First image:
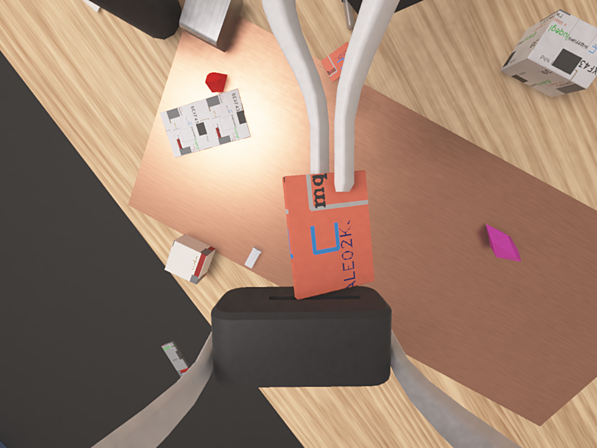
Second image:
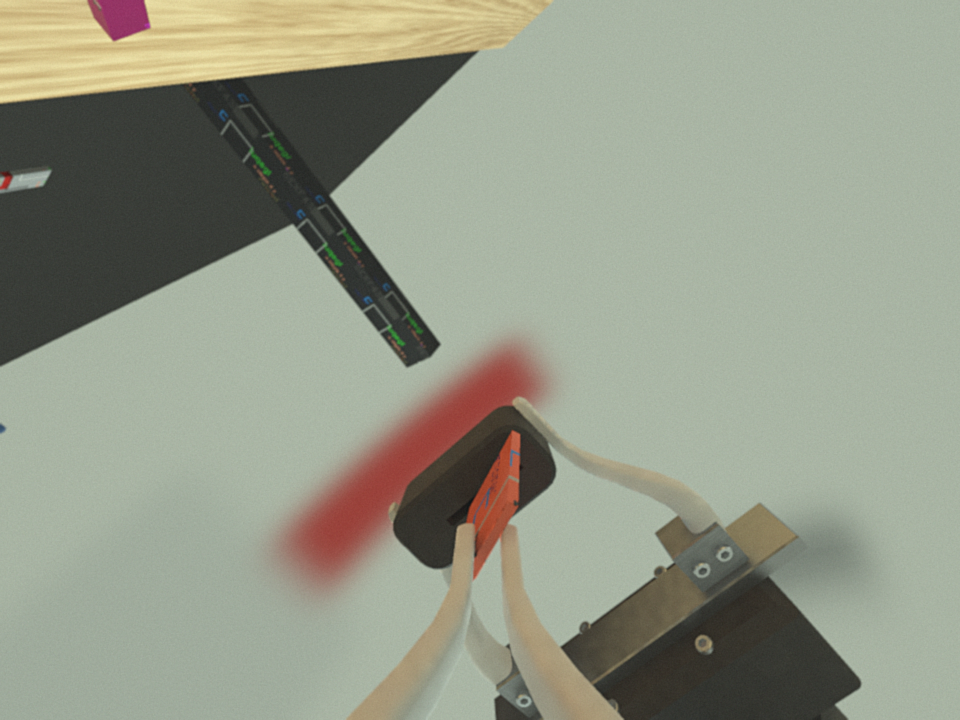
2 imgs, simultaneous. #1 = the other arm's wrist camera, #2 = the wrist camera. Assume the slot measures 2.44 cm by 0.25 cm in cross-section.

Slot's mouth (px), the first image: (314, 297)
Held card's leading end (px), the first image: (336, 289)
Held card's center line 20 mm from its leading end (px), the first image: (329, 217)
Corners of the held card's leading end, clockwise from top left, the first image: (295, 297), (370, 279), (374, 281), (297, 300)
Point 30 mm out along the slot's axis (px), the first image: (313, 184)
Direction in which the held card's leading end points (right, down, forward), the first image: [0.10, 0.99, 0.09]
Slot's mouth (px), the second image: (484, 494)
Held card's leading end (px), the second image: (494, 471)
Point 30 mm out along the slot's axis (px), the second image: (482, 571)
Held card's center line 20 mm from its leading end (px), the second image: (487, 518)
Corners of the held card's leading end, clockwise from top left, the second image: (512, 430), (520, 433), (477, 511), (469, 507)
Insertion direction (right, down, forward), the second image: [0.02, -0.19, 0.98]
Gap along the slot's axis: 1 mm
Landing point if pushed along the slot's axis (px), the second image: (494, 469)
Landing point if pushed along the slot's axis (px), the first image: (336, 293)
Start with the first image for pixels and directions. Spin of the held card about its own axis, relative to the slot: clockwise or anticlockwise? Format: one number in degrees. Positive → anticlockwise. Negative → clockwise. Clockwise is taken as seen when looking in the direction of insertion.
22
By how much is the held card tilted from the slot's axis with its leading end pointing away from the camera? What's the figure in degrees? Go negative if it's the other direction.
0
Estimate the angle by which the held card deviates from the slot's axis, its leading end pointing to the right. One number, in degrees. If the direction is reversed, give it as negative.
5
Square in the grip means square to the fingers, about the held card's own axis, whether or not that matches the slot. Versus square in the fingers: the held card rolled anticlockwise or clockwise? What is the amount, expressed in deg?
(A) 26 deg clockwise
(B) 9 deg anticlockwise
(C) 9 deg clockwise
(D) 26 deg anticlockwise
A
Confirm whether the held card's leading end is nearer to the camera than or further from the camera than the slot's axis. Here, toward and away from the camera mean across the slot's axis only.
Further
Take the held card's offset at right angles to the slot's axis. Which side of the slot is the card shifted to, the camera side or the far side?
The far side, 4 mm.
